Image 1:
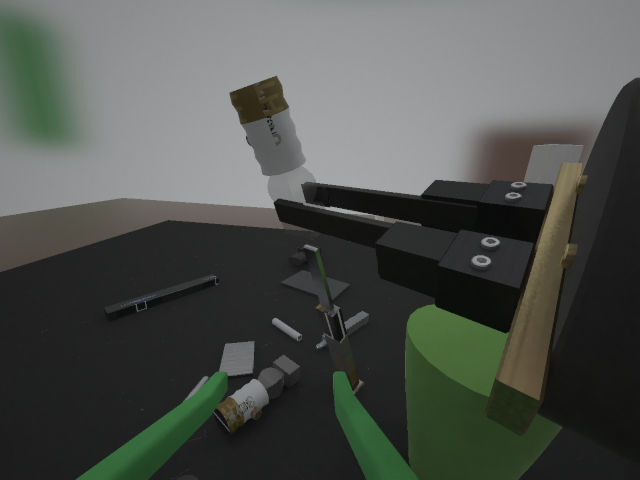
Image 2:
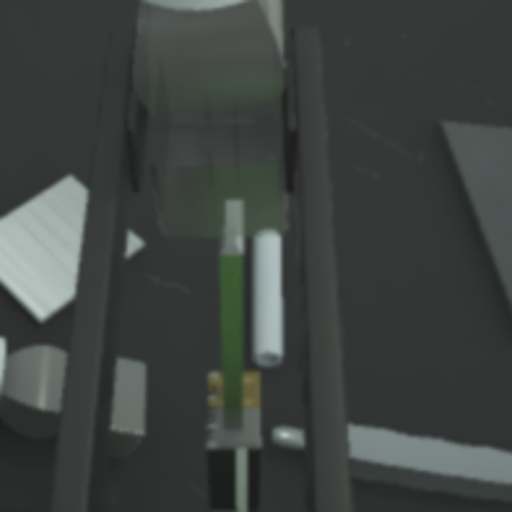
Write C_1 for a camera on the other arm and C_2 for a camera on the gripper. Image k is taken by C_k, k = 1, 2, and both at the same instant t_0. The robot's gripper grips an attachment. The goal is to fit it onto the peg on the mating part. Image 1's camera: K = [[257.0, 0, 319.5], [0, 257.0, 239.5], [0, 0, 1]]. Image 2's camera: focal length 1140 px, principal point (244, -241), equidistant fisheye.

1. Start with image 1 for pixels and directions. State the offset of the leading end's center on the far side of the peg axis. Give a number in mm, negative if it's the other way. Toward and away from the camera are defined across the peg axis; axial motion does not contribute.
-3
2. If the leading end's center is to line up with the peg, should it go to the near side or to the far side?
far side
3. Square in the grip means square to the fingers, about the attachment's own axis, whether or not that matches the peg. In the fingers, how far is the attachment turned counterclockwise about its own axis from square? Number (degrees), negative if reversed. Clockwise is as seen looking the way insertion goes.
0
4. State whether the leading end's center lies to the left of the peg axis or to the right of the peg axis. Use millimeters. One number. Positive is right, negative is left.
1
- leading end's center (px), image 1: (307, 228)
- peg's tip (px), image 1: (310, 246)
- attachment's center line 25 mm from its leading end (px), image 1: (291, 186)
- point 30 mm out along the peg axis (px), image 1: (296, 200)
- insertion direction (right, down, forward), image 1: [0.21, 0.81, 0.55]
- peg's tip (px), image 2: (231, 222)
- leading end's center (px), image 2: (225, 174)
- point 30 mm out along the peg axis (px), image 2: (229, 65)
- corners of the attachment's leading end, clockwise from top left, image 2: (170, 118), (283, 113), (288, 236), (161, 240)
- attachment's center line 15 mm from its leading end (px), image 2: (217, 87)
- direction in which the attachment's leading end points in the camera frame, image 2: [0.06, 0.90, 0.43]
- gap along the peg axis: 14 mm
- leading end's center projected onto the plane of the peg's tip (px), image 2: (227, 239)
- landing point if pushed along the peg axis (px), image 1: (313, 248)
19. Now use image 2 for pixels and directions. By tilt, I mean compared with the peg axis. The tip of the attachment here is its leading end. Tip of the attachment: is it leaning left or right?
Right.
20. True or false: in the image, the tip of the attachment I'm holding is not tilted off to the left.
True
